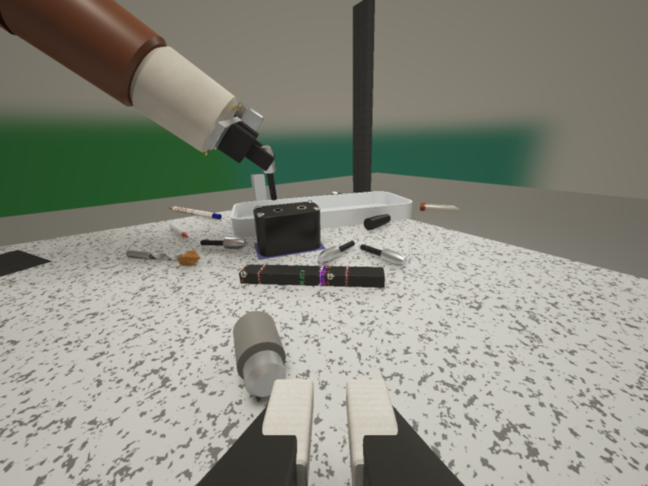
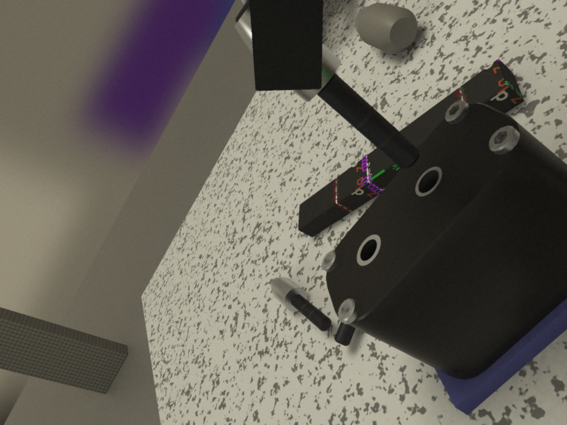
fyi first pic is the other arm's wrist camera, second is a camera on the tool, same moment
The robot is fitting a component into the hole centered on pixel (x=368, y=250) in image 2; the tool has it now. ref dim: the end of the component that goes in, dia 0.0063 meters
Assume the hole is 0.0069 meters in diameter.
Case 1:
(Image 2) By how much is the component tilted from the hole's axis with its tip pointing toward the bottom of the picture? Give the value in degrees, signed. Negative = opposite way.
6
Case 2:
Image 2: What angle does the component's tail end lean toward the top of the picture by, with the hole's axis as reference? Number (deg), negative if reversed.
6
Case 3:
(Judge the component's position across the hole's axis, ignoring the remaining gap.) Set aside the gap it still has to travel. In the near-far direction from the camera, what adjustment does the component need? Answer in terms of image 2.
Move it farther from the camera.
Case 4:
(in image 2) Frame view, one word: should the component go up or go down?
down
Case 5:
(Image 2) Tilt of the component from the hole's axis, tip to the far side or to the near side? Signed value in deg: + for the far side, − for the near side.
-6
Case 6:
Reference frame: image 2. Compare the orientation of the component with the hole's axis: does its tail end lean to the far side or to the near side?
Far side
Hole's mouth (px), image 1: [301, 207]
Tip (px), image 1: [274, 199]
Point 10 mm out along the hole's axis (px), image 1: [301, 198]
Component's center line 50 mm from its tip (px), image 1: [266, 149]
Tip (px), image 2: [412, 160]
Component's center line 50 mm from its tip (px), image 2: [255, 21]
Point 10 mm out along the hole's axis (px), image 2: [341, 234]
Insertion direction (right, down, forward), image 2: [0.81, 0.47, 0.35]
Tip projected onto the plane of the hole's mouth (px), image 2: [440, 181]
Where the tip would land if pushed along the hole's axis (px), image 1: [275, 209]
